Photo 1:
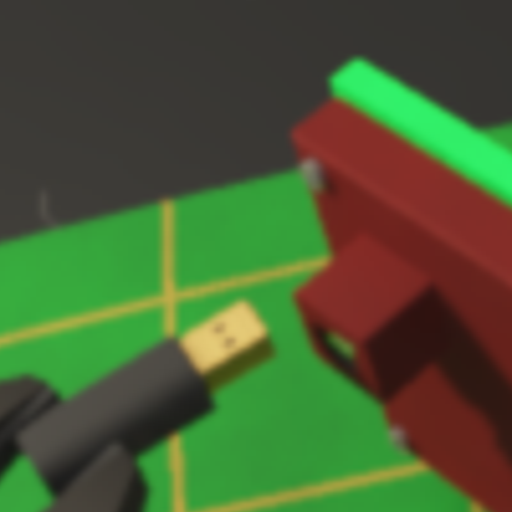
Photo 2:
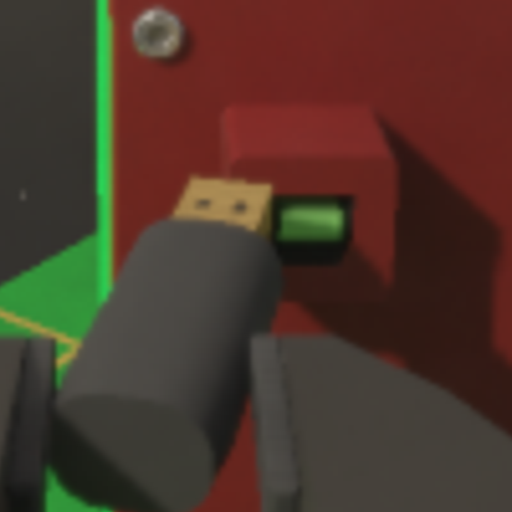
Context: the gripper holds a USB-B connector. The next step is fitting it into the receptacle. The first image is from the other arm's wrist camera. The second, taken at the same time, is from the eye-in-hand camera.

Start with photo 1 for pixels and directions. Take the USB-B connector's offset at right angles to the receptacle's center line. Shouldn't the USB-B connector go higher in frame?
No

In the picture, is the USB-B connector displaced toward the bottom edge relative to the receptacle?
No

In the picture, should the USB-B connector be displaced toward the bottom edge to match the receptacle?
Yes

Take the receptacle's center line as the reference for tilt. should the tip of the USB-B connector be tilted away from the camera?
yes

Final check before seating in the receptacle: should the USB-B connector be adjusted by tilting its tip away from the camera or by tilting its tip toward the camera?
It should be adjusted by tilting its tip 10° away from the camera.

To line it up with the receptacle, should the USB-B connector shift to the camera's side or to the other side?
the camera's side

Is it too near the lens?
No

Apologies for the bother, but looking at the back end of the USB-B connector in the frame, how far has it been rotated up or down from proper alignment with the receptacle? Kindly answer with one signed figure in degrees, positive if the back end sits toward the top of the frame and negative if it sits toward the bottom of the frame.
+10°
